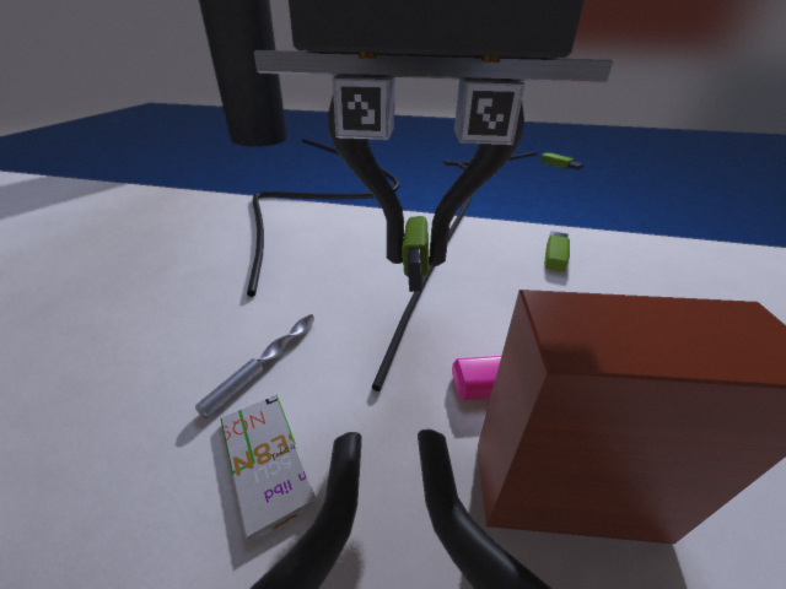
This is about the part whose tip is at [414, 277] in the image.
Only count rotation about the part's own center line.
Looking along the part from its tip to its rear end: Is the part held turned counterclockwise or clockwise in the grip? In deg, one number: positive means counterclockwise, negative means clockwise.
7
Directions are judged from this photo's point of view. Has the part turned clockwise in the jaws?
no
